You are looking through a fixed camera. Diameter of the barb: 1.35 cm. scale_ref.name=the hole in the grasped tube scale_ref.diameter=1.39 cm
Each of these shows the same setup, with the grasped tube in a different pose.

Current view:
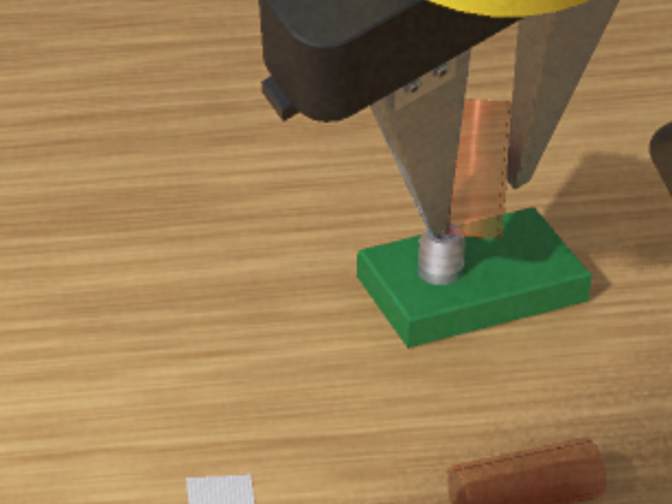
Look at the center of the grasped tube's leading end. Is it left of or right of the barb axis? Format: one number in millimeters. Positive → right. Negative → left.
+8.1
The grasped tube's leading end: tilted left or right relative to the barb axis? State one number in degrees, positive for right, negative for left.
0
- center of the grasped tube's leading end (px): [472, 235]
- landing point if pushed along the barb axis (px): [470, 256]

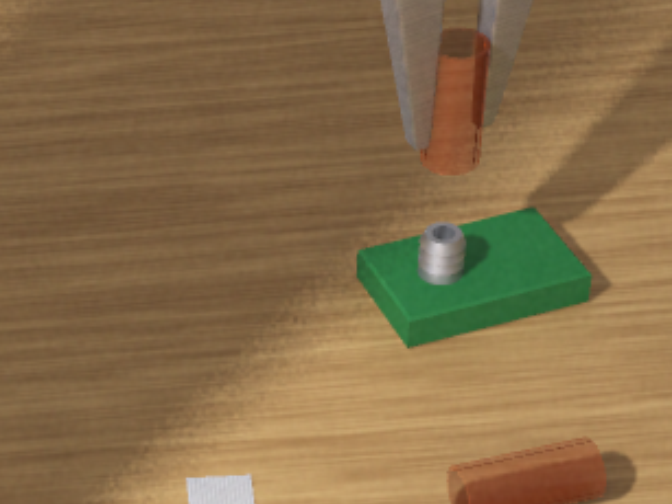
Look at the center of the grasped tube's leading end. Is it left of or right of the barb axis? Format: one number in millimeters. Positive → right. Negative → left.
0.0
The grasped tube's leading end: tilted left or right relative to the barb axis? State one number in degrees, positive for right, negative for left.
0
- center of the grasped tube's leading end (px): [449, 159]
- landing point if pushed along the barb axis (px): [443, 232]

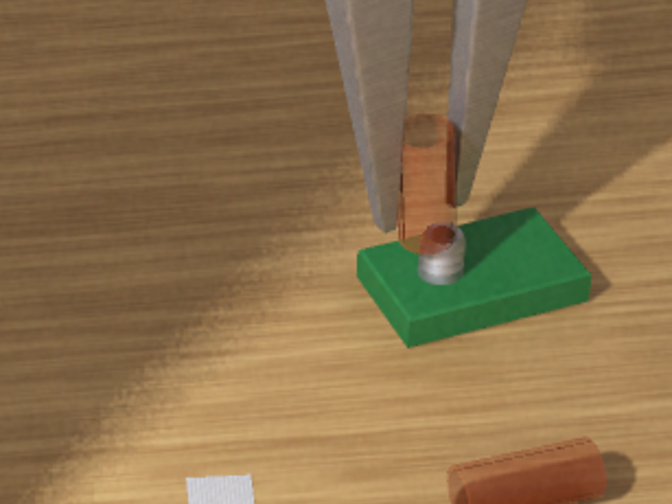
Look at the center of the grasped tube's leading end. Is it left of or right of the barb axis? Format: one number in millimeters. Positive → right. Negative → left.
-4.5
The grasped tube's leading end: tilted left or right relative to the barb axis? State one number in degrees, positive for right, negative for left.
+5
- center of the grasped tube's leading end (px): [427, 236]
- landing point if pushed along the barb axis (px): [427, 239]

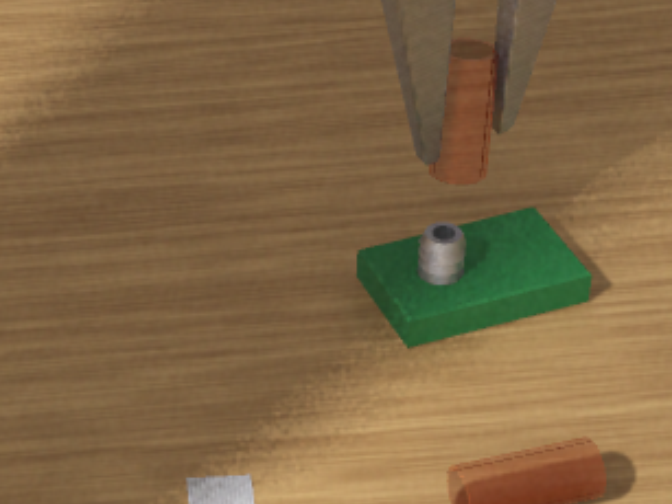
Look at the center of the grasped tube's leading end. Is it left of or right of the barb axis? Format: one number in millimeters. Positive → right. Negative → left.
+2.5
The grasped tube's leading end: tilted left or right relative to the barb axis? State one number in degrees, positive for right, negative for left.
0
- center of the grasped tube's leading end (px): [457, 172]
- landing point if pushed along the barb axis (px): [454, 209]

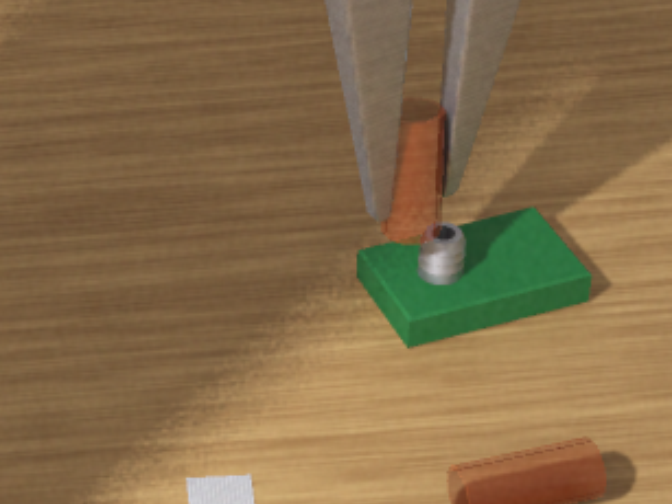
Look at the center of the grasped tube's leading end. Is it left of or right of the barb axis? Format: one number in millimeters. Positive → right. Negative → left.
-9.3
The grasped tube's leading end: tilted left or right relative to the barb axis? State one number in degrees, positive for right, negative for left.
+2
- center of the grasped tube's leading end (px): [411, 230]
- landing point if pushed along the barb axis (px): [409, 246]

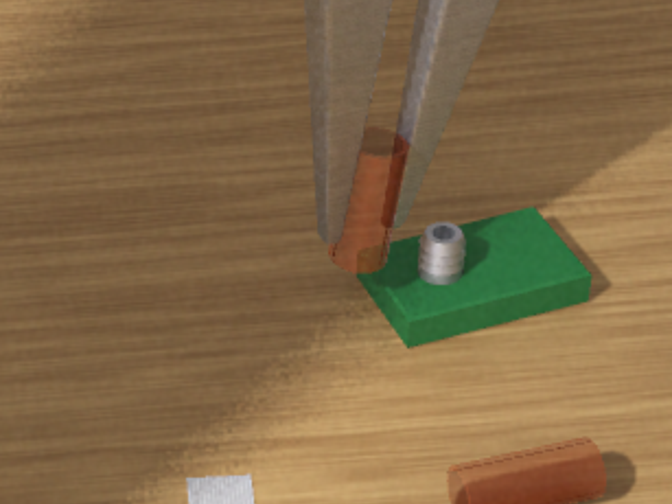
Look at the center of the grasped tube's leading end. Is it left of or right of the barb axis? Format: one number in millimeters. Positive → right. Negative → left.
-24.0
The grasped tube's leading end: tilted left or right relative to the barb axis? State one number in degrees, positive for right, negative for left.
-7
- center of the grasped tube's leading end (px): [357, 257]
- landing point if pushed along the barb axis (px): [357, 261]

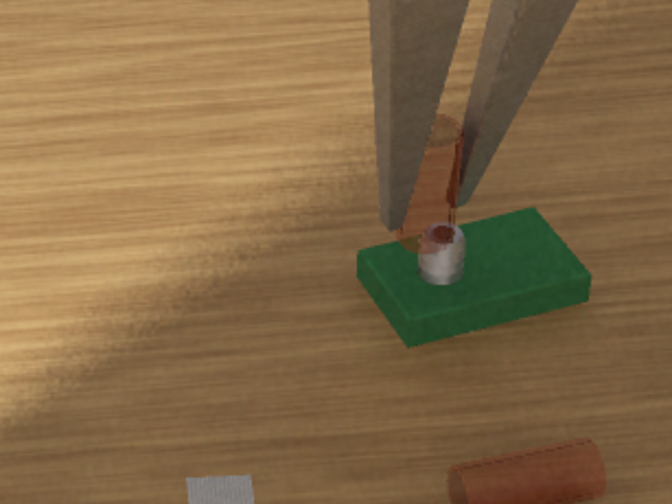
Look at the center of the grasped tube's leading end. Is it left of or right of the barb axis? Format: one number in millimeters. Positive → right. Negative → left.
-5.4
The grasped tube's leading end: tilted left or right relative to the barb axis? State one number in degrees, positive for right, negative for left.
0
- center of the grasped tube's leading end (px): [424, 235]
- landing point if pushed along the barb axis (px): [423, 240]

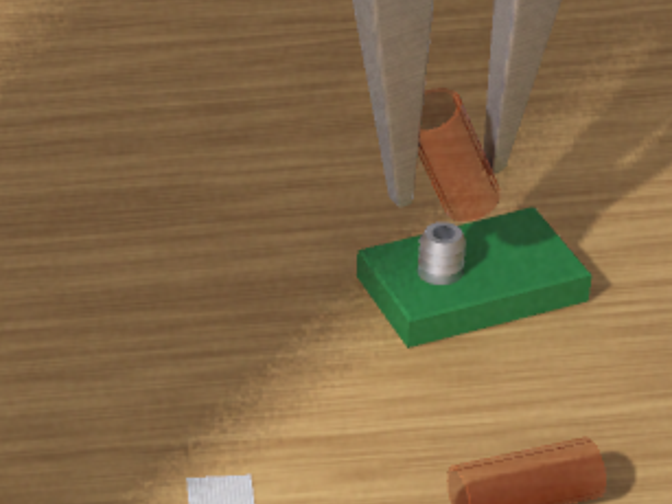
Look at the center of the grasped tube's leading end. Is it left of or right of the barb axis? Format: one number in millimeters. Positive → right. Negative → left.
+7.2
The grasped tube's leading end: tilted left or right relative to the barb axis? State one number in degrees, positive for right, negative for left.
+20
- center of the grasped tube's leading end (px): [472, 199]
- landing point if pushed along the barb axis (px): [468, 239]
